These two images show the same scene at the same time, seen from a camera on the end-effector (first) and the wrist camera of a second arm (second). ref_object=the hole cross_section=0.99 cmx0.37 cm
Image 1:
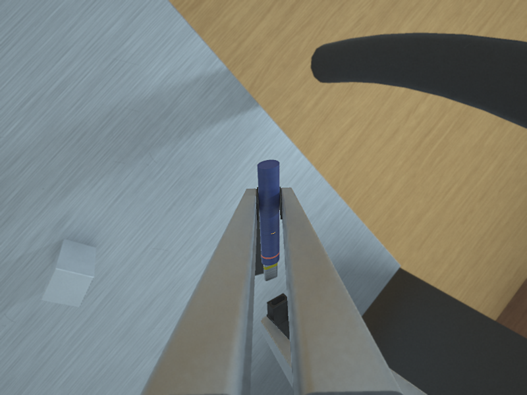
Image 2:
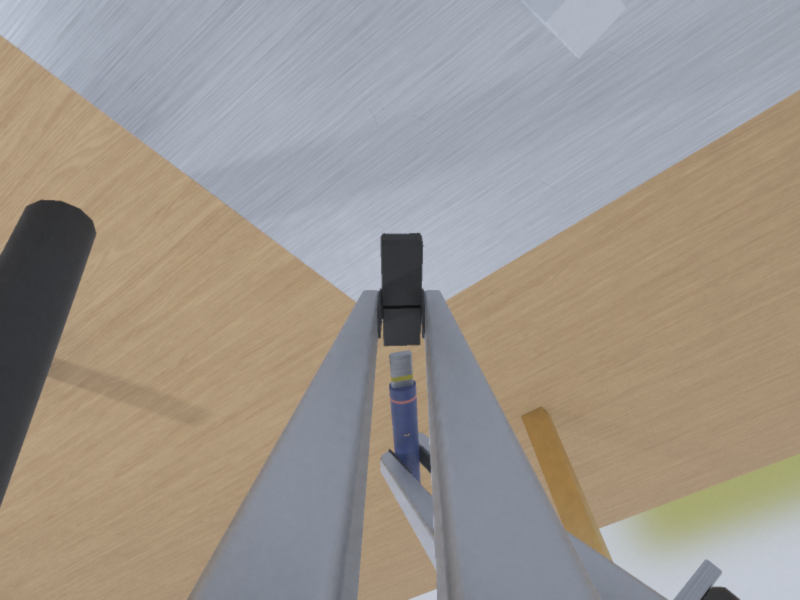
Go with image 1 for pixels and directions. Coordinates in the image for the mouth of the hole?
(278, 300)
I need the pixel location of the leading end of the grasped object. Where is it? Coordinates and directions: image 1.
(270, 277)
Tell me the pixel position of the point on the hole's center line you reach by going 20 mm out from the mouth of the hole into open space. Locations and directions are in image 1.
(277, 276)
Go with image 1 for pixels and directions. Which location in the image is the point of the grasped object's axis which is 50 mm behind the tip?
(269, 213)
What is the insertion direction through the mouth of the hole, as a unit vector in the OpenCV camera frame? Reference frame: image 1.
[0.03, 0.86, 0.51]
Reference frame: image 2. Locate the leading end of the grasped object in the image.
(400, 353)
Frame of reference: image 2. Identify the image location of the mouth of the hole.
(401, 340)
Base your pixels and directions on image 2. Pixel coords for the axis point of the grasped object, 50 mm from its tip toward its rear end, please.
(406, 444)
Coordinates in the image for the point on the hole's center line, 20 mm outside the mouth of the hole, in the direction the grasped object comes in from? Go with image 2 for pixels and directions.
(401, 380)
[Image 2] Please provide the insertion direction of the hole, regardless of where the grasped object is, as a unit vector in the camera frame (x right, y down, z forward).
[0.01, -0.80, -0.60]
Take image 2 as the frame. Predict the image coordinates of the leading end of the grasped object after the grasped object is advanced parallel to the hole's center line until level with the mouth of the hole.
(400, 327)
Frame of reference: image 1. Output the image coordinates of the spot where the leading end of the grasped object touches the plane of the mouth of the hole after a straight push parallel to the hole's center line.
(271, 292)
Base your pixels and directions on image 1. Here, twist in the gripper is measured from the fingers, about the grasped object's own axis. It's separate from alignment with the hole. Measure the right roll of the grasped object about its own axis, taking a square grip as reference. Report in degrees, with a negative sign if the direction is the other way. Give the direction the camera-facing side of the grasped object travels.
26
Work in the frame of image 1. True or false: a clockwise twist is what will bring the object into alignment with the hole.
False
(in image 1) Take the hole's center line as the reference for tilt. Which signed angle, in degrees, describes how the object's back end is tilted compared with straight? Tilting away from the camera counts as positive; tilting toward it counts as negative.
-6°
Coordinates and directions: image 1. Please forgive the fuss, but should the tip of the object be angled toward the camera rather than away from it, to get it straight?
Yes
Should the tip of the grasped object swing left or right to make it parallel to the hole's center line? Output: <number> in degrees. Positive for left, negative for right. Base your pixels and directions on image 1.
-1
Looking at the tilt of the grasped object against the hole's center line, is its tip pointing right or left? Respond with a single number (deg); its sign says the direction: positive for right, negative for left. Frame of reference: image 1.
-1
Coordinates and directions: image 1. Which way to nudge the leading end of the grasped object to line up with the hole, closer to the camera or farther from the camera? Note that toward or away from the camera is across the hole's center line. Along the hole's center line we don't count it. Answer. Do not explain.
Closer
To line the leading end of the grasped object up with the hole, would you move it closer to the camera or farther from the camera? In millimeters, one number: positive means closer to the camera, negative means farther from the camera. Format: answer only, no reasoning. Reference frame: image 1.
6
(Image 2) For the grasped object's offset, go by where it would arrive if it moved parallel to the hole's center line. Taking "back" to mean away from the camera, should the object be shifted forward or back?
forward
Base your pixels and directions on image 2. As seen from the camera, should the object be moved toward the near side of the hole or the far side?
near
